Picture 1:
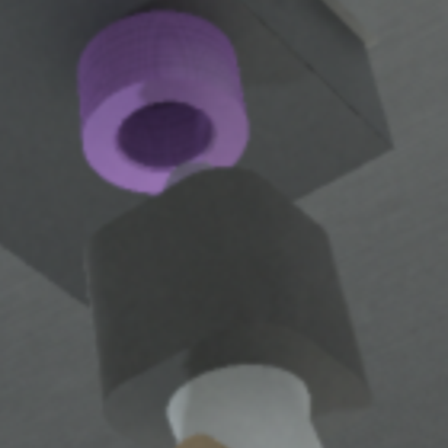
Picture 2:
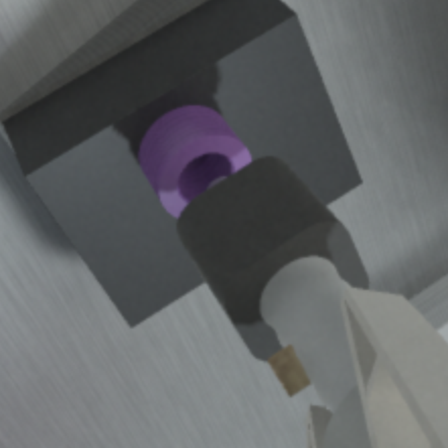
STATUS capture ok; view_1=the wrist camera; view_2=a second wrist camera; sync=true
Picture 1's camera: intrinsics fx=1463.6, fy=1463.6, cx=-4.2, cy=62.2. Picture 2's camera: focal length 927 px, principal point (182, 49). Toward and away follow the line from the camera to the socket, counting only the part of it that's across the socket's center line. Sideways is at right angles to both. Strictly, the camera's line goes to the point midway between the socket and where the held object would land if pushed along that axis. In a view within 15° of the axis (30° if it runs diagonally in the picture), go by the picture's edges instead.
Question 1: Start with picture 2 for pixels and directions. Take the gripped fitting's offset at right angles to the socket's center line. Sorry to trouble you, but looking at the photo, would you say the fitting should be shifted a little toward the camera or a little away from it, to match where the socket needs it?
away

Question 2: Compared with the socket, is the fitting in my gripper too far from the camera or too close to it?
It's too close to the camera.

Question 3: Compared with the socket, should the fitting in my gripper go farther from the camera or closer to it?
It should go farther from the camera.

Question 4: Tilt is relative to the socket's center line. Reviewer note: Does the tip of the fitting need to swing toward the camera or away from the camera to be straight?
The tip needs to swing 2° toward the camera.

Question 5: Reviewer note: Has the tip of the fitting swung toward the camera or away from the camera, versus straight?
The tip has swung 2° away from the camera.
